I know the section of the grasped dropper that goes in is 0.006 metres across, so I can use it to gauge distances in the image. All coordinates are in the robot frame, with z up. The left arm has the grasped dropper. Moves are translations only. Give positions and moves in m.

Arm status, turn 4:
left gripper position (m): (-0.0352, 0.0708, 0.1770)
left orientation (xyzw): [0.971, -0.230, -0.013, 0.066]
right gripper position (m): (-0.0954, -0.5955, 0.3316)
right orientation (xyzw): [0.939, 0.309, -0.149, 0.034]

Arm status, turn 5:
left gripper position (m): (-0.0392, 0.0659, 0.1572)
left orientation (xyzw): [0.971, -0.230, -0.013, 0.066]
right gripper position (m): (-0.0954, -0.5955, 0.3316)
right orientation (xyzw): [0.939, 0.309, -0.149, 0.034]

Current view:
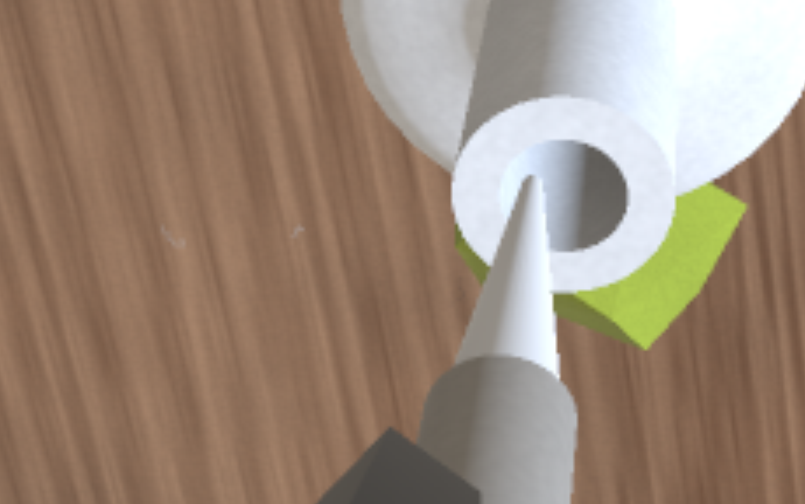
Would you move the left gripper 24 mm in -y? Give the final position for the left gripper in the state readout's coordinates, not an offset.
(-0.0392, 0.0419, 0.1572)
